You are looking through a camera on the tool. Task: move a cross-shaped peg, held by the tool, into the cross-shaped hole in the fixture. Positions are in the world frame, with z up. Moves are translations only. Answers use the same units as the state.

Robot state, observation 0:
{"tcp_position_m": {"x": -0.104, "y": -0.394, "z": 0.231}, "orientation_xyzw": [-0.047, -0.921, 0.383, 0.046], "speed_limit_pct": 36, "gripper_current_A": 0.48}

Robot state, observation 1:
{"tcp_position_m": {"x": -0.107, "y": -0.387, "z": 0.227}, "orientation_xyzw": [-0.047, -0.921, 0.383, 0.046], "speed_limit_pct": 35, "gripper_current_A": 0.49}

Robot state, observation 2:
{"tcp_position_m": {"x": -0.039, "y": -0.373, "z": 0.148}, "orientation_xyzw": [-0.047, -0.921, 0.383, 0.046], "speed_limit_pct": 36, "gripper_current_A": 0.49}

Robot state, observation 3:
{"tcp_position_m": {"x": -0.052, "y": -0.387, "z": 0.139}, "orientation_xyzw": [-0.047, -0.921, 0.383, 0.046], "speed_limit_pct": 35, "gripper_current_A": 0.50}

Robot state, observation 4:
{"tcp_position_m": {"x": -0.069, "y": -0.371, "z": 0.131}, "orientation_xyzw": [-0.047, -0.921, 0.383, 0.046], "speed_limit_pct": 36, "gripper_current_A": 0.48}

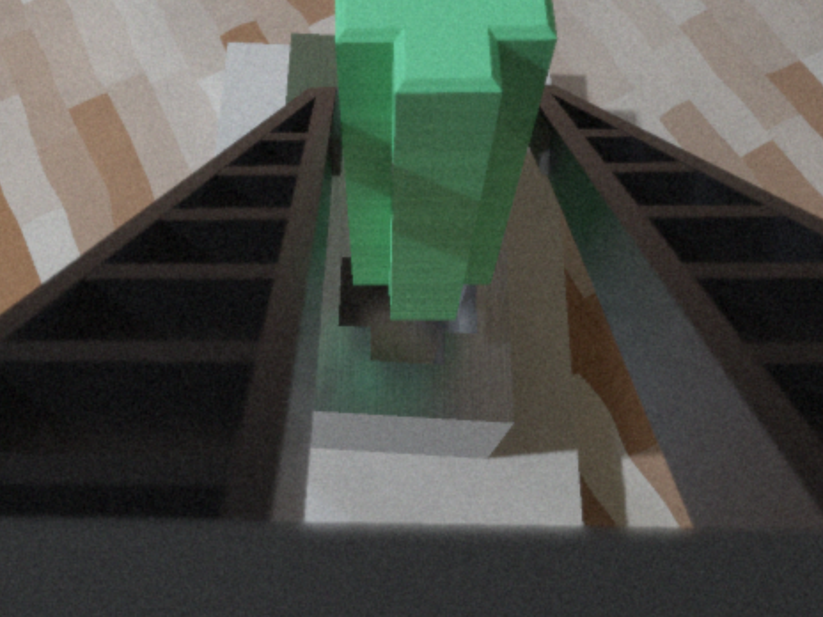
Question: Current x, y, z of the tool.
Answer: {"x": -0.069, "y": -0.371, "z": 0.131}
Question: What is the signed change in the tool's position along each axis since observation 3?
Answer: {"x": -0.017, "y": 0.016, "z": -0.008}
